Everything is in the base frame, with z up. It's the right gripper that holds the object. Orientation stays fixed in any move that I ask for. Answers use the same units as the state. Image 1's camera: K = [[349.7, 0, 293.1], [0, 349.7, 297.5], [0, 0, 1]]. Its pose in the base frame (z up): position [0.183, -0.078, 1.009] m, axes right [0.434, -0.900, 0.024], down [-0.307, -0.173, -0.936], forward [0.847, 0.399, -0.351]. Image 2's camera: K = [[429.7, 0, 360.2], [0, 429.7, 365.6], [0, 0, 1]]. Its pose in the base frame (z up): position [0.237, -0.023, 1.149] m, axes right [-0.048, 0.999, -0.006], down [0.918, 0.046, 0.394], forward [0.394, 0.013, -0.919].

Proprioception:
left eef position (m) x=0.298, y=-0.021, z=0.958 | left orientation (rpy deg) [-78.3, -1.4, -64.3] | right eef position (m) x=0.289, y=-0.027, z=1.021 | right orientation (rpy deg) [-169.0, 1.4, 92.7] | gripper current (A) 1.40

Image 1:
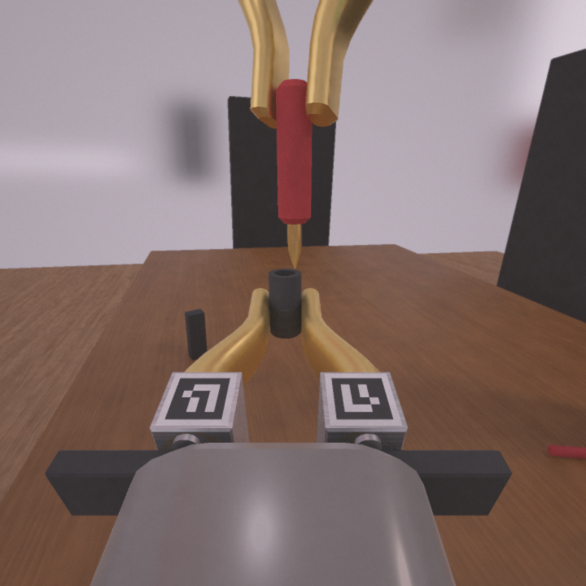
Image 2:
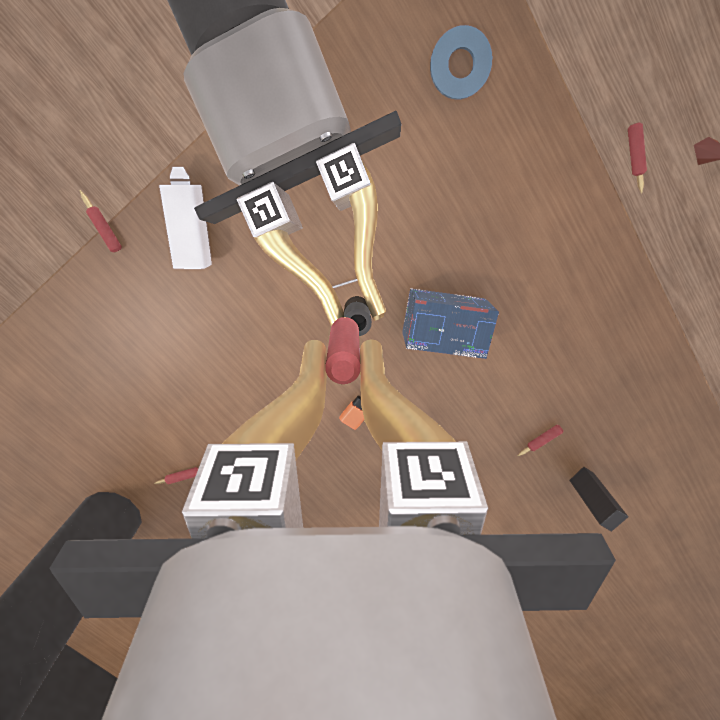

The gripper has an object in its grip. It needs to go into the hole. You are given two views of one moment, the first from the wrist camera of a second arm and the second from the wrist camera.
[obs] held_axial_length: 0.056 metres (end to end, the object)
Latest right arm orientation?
[-169.0, 1.4, 92.7]

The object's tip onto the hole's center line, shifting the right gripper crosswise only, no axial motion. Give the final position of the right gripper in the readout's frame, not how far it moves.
x=0.292, y=-0.022, z=1.021

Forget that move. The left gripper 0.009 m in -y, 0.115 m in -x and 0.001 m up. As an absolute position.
x=0.183, y=-0.030, z=0.959
